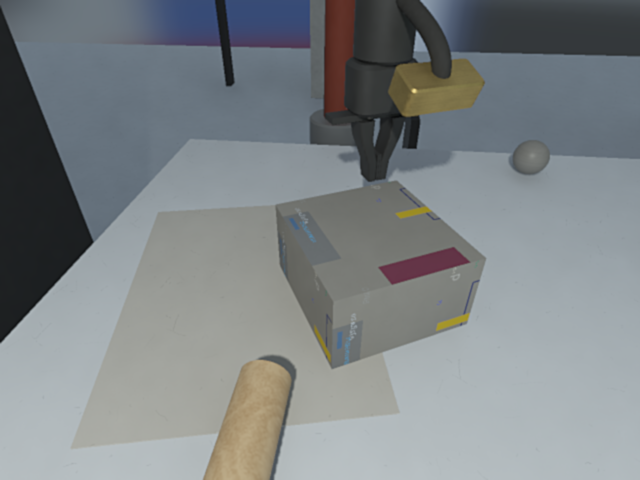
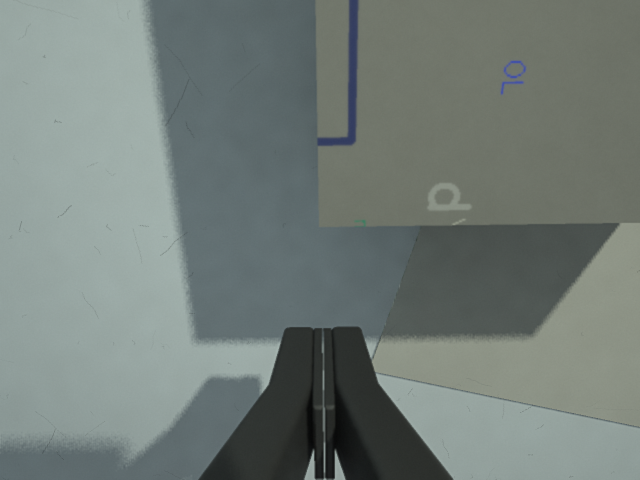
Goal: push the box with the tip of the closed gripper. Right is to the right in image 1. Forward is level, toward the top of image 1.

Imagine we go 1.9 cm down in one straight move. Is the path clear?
Yes
